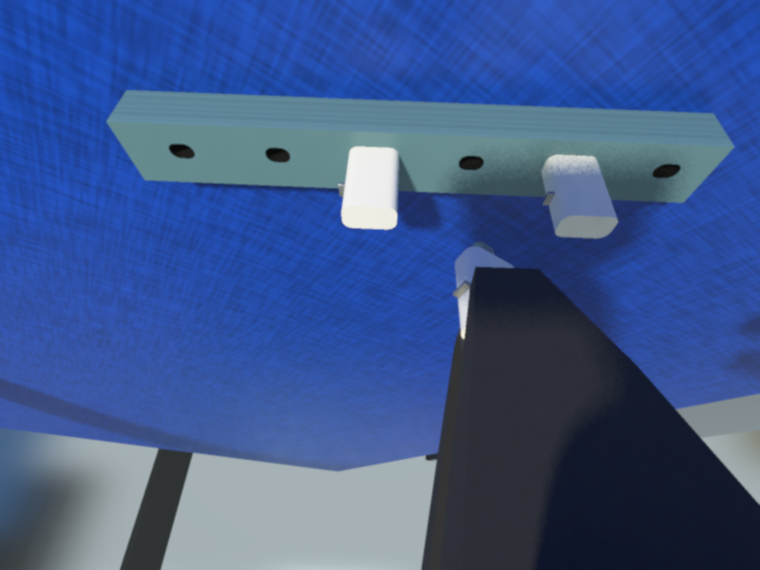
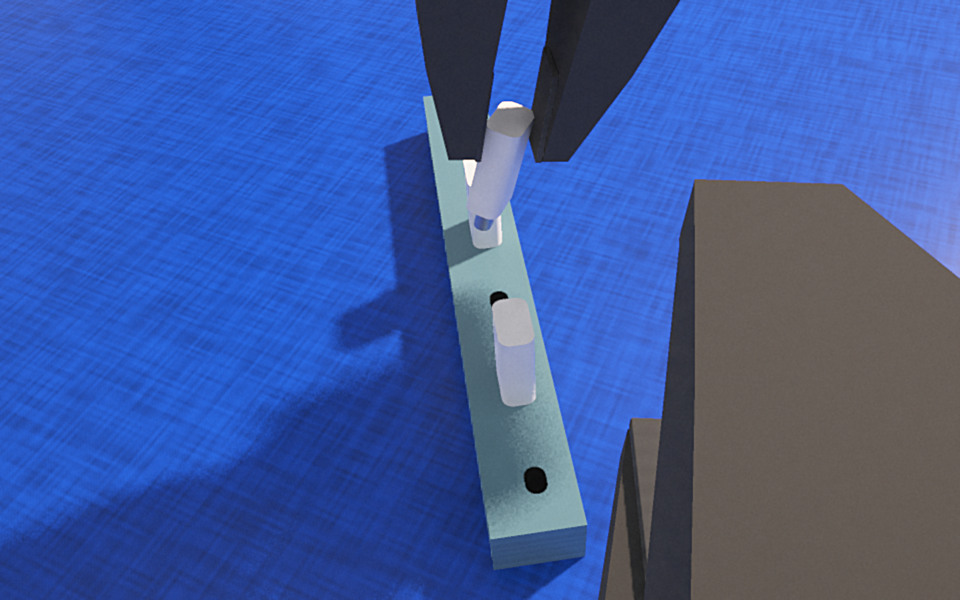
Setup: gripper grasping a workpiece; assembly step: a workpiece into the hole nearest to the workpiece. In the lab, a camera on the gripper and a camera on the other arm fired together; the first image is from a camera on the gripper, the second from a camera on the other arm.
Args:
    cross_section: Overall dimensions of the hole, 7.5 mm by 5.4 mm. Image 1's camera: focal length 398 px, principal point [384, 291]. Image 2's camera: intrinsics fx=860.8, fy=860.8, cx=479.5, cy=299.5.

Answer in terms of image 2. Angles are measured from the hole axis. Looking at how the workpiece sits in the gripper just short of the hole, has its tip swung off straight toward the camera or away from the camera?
Its tip has swung 4° toward the camera.
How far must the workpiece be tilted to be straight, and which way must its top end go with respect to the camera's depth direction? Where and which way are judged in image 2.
4 degrees, top end toward the camera
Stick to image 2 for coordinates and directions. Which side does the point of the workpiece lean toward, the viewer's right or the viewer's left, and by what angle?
The viewer's left, 15°
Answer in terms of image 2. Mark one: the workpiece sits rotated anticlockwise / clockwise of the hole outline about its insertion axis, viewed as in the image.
clockwise
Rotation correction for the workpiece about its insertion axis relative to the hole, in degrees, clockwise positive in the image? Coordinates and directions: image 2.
-28
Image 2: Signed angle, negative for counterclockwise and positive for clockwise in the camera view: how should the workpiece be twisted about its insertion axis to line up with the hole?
-28°
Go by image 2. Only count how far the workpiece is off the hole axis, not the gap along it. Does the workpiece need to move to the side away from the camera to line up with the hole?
Yes
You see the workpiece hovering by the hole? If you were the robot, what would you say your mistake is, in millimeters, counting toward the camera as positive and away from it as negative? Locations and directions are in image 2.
+1.5 mm
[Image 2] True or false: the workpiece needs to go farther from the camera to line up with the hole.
True
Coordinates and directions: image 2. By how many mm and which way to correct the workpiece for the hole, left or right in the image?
2.8 mm right
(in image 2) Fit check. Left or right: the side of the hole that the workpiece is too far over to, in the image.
Left
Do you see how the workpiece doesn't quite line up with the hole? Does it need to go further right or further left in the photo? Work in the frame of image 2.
It needs to go further right.
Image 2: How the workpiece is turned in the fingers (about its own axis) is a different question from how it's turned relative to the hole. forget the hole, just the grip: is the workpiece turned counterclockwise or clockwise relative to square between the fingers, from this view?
clockwise
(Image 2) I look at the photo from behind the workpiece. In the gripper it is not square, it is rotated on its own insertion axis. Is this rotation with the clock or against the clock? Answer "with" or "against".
with
